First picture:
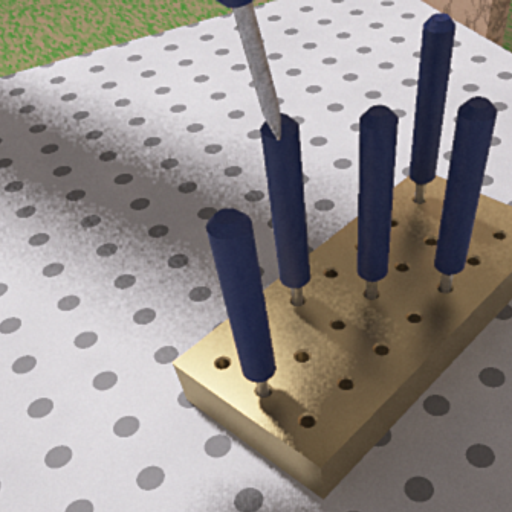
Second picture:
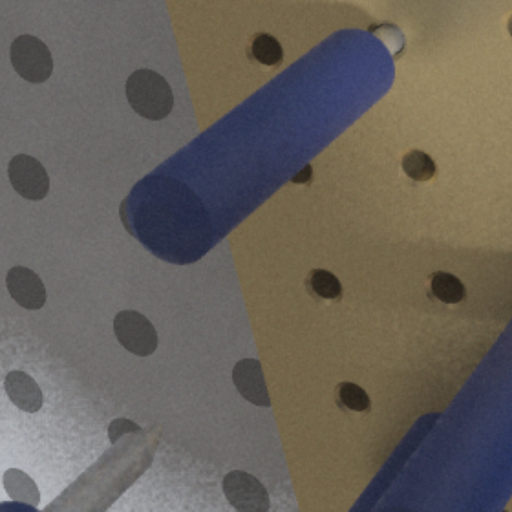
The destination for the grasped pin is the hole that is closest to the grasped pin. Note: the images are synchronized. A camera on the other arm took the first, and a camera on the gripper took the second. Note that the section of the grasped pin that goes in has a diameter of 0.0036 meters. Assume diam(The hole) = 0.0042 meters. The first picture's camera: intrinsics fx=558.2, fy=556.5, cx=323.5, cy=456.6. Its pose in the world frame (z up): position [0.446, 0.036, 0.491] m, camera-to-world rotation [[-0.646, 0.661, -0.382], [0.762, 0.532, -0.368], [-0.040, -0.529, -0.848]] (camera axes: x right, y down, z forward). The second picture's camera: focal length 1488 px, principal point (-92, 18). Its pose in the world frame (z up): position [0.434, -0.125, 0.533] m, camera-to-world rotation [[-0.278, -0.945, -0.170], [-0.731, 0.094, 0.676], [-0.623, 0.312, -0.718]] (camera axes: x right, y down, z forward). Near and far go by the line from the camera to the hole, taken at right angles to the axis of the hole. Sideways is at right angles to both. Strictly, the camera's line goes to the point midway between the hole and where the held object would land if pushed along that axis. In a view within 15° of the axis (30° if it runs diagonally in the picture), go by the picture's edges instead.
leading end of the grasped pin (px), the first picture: (279, 139)
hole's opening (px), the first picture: (302, 355)
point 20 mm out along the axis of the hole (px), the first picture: (296, 304)
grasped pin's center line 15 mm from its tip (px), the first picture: (256, 55)
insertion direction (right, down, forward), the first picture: [0.04, 0.53, 0.85]
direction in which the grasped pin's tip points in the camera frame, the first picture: [0.20, 0.51, 0.84]
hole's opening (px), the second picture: (416, 167)
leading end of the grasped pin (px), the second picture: (160, 427)
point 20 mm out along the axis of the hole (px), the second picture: (349, 235)
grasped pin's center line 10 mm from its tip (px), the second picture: (112, 474)
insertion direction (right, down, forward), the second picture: [0.62, -0.31, 0.72]
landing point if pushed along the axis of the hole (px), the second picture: (416, 167)
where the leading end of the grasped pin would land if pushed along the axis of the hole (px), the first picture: (302, 355)

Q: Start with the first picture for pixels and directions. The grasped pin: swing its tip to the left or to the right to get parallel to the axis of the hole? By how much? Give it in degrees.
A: 9° left

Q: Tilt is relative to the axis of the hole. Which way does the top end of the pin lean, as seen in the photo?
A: Left
